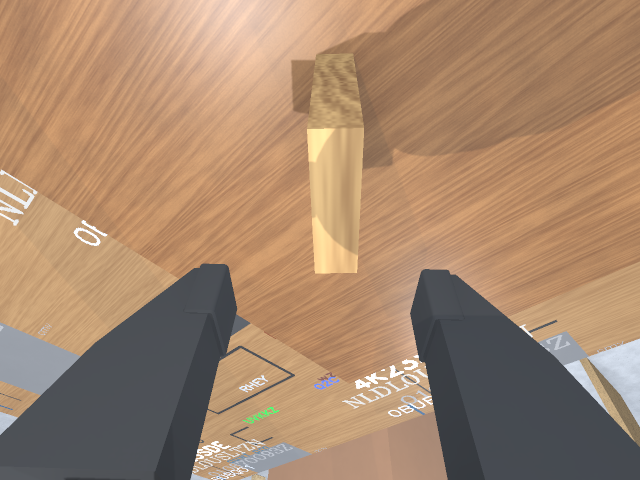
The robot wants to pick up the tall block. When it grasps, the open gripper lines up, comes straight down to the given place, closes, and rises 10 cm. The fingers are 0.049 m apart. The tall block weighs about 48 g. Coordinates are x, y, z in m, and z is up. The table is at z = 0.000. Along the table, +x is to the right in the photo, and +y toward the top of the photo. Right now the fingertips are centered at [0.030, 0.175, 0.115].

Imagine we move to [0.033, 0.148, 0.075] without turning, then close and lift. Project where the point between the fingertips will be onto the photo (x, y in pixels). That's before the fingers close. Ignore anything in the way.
[333, 260]

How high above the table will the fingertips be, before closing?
0.075 m

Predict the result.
It's held firmly, and lifts cleanly.

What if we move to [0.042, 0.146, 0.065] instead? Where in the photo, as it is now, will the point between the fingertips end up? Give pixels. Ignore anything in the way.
[355, 246]

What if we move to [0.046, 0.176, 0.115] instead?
[383, 290]

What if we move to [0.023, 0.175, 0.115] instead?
[298, 289]

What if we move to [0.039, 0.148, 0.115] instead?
[352, 348]
